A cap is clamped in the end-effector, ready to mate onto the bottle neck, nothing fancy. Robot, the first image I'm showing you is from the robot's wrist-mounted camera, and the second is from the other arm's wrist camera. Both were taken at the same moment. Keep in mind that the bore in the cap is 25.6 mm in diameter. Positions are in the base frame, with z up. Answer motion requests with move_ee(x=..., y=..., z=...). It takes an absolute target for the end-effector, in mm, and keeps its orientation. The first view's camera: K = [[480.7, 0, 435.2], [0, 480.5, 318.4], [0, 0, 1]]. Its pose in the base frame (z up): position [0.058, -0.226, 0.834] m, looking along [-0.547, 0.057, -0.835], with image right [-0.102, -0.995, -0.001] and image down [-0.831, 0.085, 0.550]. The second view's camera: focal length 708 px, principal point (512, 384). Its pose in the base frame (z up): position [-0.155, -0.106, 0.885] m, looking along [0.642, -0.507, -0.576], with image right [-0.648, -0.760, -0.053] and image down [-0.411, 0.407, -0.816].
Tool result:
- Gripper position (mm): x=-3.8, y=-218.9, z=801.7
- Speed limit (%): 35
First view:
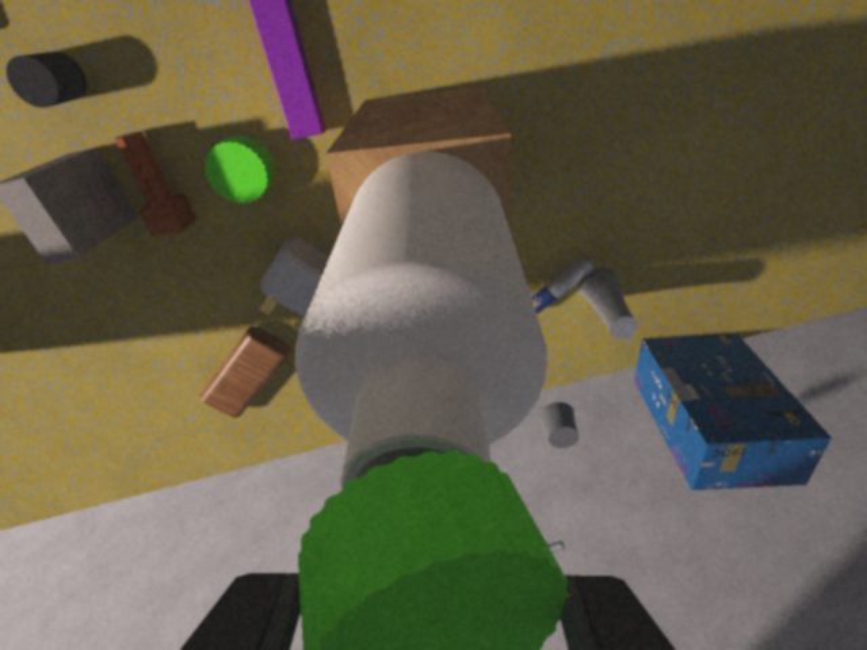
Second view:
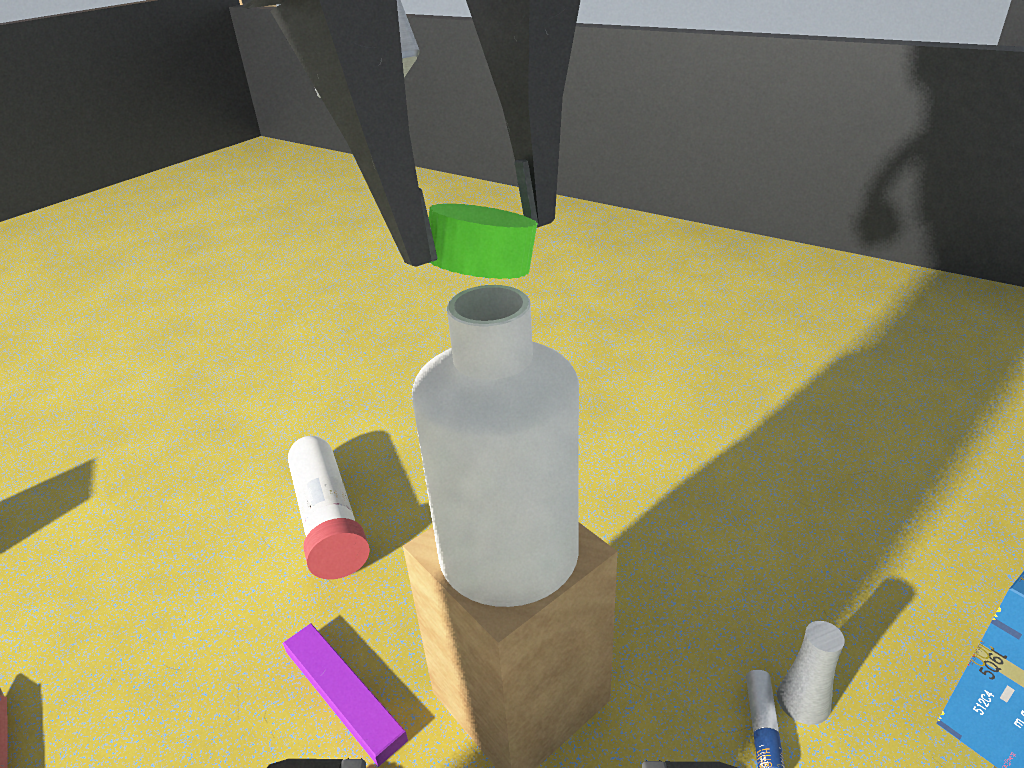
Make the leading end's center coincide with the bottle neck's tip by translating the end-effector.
move_ee(x=-8.5, y=-218.3, z=790.7)

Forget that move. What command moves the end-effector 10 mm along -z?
move_ee(x=-3.8, y=-218.9, z=791.7)
